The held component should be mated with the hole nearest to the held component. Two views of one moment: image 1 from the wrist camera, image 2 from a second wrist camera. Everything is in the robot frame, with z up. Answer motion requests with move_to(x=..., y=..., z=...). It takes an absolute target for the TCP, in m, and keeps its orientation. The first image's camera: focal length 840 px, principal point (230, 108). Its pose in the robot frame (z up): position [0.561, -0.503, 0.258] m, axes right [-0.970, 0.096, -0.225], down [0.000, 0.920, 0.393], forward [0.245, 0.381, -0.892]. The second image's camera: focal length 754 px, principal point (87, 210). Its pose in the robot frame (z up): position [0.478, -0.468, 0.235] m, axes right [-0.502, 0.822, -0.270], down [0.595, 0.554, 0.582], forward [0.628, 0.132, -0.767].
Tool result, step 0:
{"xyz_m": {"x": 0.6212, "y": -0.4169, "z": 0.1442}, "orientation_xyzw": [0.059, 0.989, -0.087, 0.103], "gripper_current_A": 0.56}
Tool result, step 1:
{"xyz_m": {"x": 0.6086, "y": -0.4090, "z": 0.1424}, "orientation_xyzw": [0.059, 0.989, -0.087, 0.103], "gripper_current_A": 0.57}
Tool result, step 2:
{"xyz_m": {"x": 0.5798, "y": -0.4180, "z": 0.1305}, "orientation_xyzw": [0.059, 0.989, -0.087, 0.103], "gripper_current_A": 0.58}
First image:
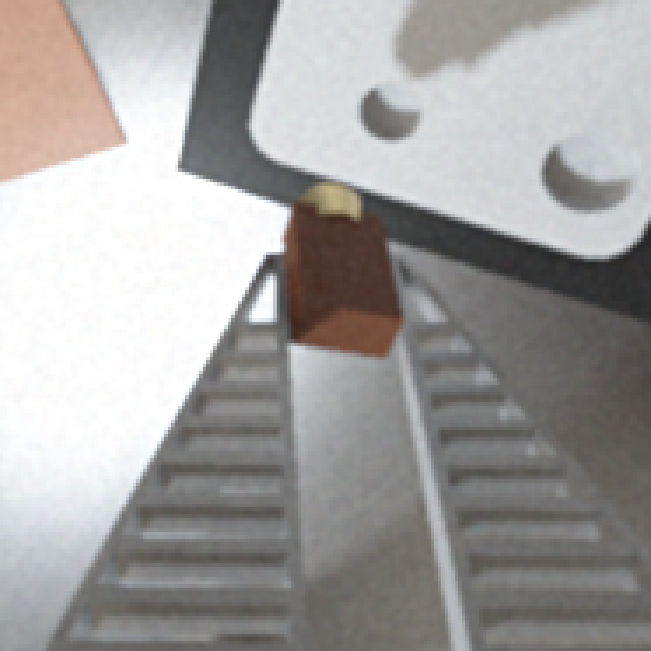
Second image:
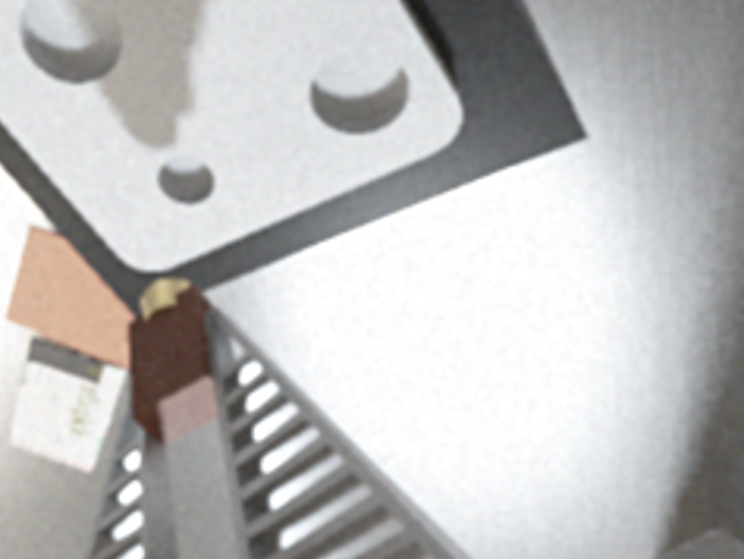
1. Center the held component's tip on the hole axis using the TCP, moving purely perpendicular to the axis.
move_to(x=0.5692, y=-0.4270, z=0.1305)
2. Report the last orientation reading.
[0.059, 0.989, -0.087, 0.103]
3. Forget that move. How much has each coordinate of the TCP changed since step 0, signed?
{"x": -0.0414, "y": -0.0011, "z": -0.0137}
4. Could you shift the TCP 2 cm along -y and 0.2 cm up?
move_to(x=0.5798, y=-0.4380, z=0.1325)
